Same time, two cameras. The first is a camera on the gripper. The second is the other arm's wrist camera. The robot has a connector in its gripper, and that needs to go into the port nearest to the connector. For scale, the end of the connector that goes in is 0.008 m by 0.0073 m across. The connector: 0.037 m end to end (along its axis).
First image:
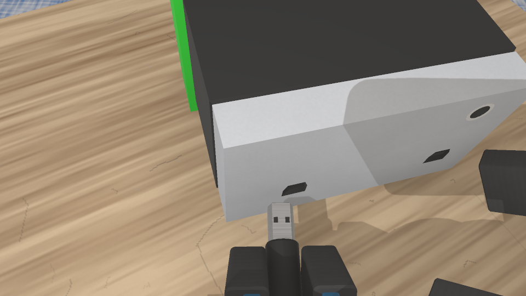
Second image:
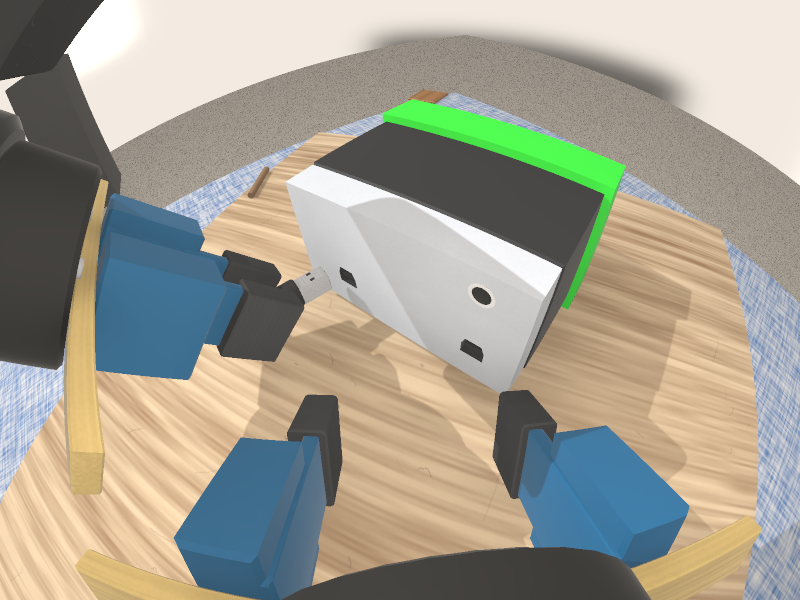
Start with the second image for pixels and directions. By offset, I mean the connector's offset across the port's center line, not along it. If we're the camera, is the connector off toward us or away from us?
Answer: away from us
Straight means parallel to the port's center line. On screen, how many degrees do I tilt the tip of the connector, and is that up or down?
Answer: 11.5°, up
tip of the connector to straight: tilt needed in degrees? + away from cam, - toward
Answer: +9.0°
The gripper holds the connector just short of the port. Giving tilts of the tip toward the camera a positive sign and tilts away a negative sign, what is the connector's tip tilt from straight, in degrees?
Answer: +9.0°
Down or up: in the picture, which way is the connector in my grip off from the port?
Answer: up
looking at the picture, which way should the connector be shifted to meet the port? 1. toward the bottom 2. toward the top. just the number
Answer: 1
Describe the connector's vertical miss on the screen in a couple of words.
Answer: Too far up
